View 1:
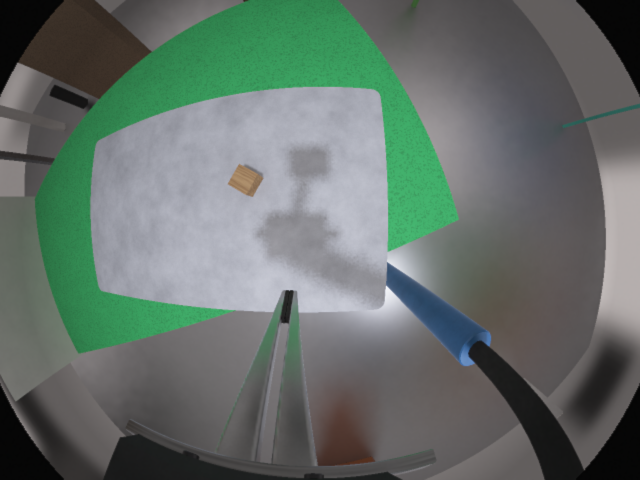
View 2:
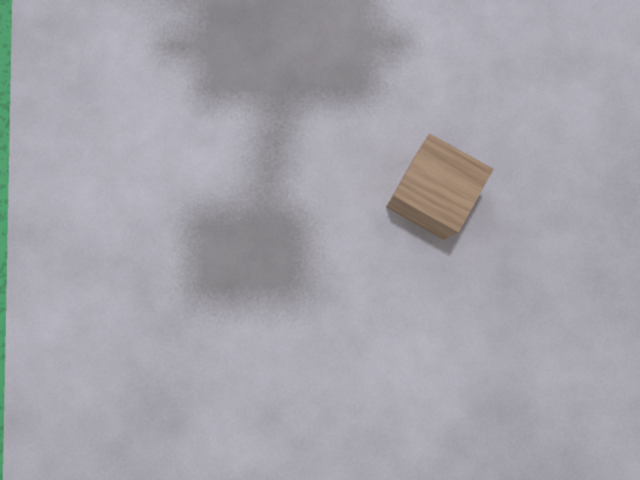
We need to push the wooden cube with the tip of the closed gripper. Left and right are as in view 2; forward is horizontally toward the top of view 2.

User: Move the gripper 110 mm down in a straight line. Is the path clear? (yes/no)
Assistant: yes
